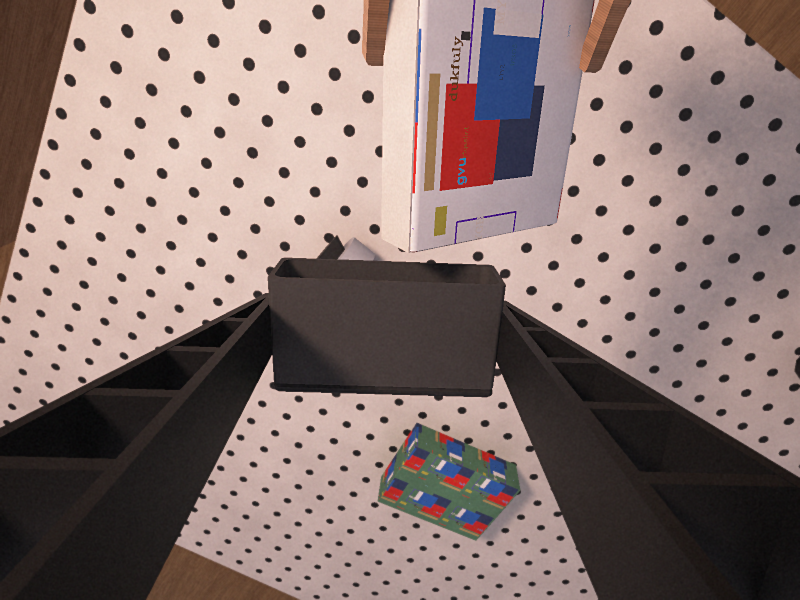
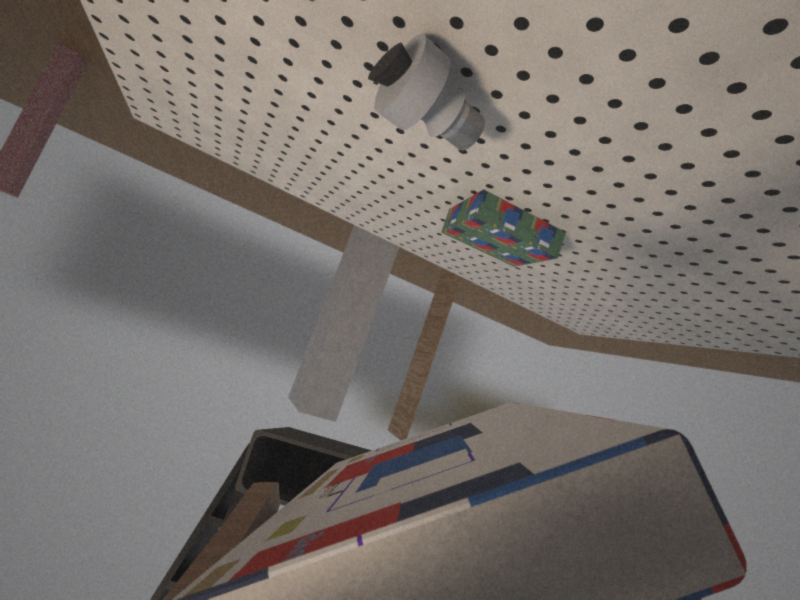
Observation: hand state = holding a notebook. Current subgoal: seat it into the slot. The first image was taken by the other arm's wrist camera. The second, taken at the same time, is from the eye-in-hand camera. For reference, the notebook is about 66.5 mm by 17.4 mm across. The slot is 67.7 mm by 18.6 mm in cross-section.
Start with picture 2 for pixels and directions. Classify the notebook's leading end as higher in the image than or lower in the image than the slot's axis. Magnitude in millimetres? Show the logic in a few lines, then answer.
Leading end at (432, 458), slot at (337, 486)
Gap along the axis ≈ 9.9 mm
Pushed straight in, it lands at (431, 455)
Its miss has a component of 31.3 px up in the image
Scale that way ≈ 3.04 px/mm
Offset = 31.3 / 3.04 = 10.3 mm
=> higher, 10.3 mm

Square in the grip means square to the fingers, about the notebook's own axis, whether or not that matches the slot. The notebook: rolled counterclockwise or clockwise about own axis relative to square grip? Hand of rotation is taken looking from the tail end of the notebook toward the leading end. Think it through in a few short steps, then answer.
Across its leading end, its midline runs from (338, 490) to (525, 425)
Square in the fingers, that would run from (334, 456) to (533, 459)
So it's rolled about 19° counterclockwise
=> counterclockwise

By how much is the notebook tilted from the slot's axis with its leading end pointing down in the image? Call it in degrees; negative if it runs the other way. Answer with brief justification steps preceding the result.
Leading end at (432, 458)
50 mm back along its center line: (435, 497)
If it were straight, that would be at (442, 481)
The difference has a component of 16.5 px down in the image
At about 5.09 px/mm, that's 16.5 / 5.09 = 3.2 mm
Its tail end leans asin(3.2 / 50) = 4° that way, so its leading end points up in the image
=> -4

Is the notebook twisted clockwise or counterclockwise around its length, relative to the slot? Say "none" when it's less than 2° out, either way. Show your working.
Across its leading end, its midline runs from (338, 490) to (525, 425)
Matched to the slot, that would run from (338, 431) to (532, 486)
So it's rolled about 33° counterclockwise
=> counterclockwise

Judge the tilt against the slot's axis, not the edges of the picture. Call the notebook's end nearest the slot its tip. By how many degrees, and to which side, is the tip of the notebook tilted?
2° to the right

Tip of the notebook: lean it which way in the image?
Left
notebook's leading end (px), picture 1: (475, 230)
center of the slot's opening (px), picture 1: (387, 271)
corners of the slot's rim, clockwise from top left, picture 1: (285, 258), (489, 266), (501, 284), (272, 276)
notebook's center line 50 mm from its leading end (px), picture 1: (491, 69)
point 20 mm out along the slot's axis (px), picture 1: (389, 207)
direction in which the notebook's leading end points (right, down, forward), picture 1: [-0.03, 0.90, 0.43]
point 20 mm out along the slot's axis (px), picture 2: (325, 497)
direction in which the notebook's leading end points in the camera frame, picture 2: [0.07, 0.21, 0.98]
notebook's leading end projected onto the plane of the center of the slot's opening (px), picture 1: (472, 257)
